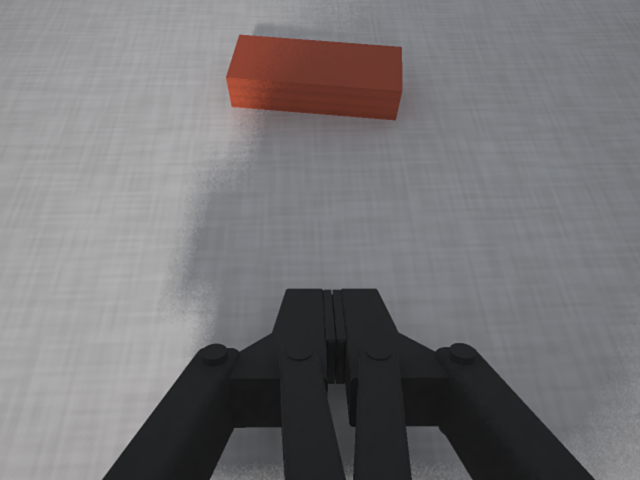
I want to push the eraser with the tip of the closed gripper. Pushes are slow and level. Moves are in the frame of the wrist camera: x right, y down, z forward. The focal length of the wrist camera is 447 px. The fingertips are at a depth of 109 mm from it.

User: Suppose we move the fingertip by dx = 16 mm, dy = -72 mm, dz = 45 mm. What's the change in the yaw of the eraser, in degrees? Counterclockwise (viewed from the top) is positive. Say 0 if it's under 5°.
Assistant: 28

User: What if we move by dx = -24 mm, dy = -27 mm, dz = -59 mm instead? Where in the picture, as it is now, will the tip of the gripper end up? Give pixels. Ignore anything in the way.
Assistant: (131, 145)
